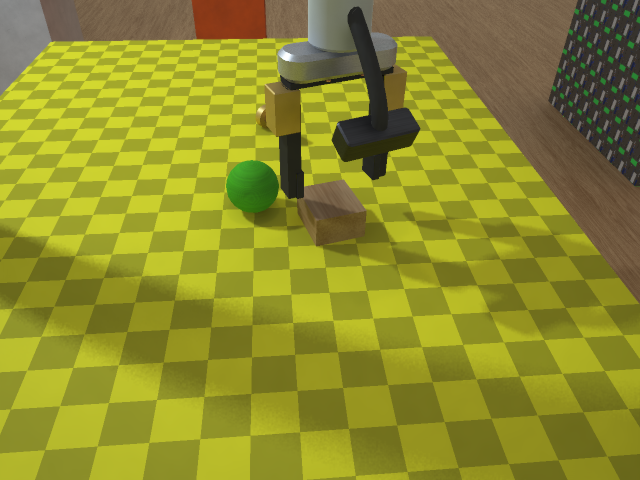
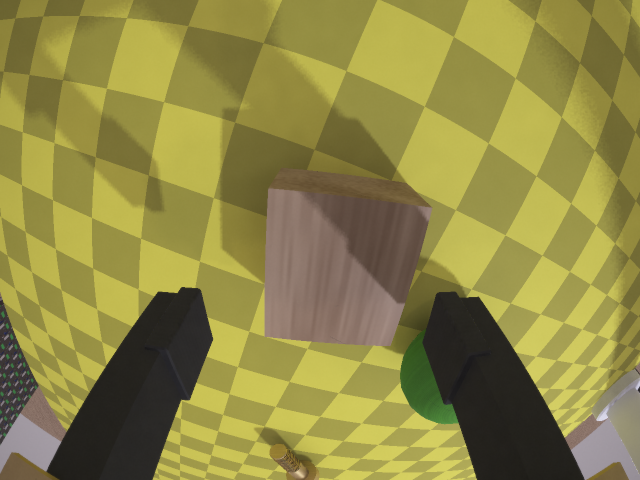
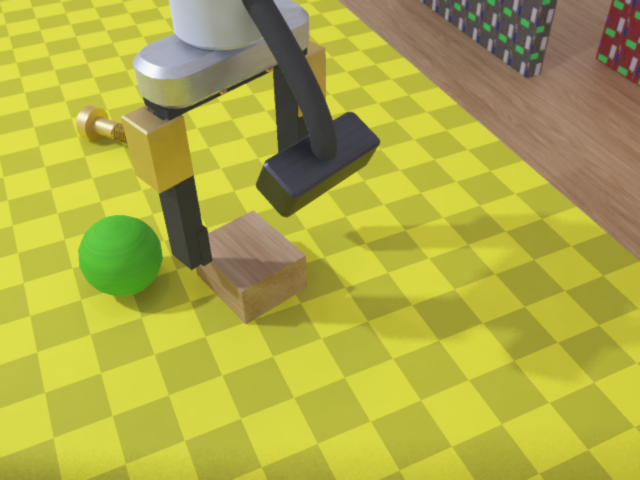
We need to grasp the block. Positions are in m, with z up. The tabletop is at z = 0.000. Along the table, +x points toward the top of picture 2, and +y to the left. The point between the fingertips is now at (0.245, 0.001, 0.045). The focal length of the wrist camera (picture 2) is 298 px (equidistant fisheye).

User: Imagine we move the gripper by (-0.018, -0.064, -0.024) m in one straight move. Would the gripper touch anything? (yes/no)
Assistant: yes

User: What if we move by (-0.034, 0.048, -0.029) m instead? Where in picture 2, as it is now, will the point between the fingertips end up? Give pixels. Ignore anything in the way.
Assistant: (222, 332)

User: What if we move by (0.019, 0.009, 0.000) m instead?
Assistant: (288, 272)

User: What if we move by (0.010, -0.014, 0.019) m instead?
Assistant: (369, 338)
